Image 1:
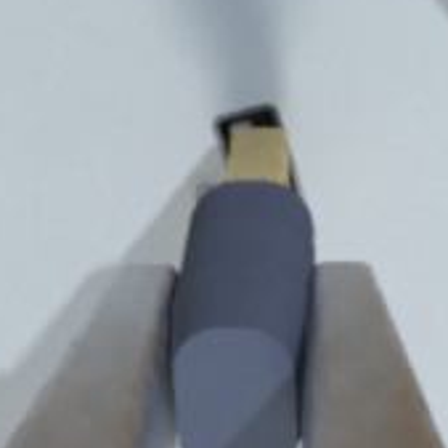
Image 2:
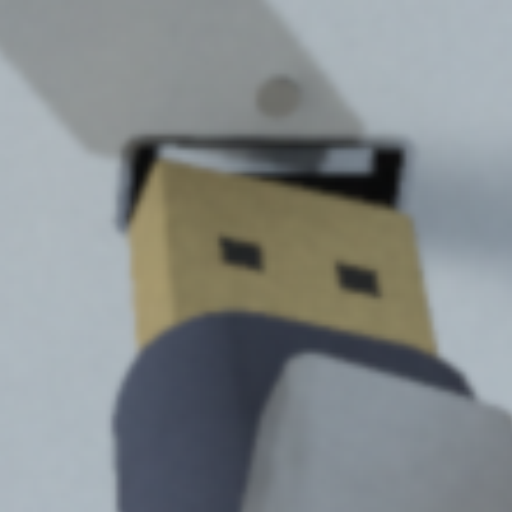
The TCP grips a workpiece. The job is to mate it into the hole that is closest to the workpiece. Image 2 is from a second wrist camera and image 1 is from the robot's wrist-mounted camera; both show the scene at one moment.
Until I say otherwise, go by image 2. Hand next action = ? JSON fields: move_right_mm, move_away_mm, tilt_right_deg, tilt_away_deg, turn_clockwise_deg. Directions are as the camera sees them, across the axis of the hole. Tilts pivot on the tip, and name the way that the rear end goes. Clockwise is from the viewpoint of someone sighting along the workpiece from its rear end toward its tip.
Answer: {"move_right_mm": 0.1, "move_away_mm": 0.0, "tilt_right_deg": 1, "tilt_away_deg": 1, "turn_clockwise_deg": -15}
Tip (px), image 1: [263, 193]
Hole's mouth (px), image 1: [264, 180]
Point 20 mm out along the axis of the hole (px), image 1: [249, 292]
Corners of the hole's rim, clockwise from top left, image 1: [216, 121], [271, 107], [312, 236], [259, 249]
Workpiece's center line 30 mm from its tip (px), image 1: [238, 389]
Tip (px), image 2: [270, 221]
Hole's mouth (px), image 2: [265, 186]
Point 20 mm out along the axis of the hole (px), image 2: [321, 505]
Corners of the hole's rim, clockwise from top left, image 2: [132, 143], [406, 144], [394, 228], [125, 228]
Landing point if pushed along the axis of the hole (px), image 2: [264, 186]
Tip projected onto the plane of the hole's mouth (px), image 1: [265, 180]
